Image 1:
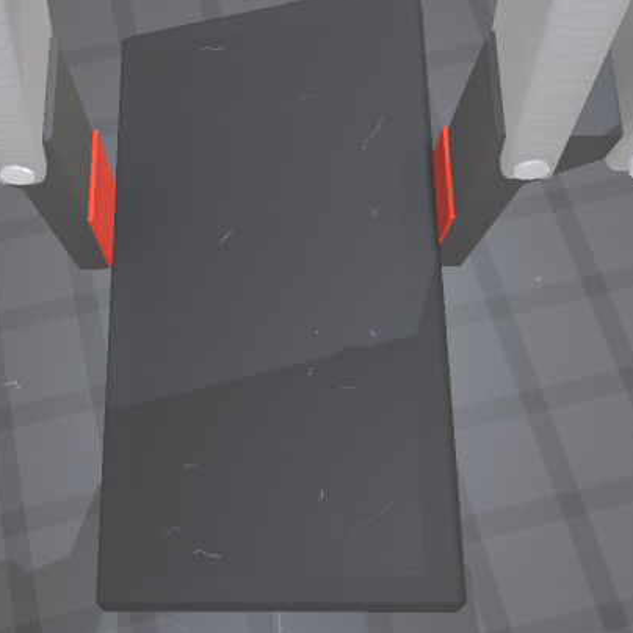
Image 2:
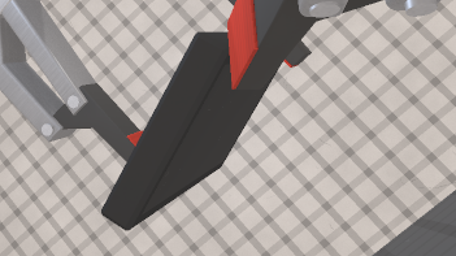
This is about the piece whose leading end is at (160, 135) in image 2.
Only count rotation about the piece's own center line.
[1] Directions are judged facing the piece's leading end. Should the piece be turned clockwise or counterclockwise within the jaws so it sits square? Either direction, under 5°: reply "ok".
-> Clockwise
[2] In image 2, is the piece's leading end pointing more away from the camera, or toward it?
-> Toward
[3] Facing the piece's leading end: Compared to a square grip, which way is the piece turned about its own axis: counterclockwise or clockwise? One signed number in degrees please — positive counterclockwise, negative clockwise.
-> 17
